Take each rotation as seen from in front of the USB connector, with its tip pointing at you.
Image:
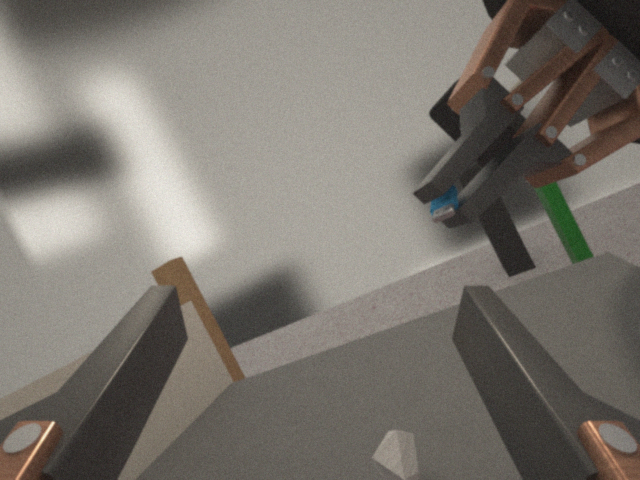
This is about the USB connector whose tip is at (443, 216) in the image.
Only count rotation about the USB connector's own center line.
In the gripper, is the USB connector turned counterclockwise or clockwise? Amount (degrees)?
16 degrees clockwise
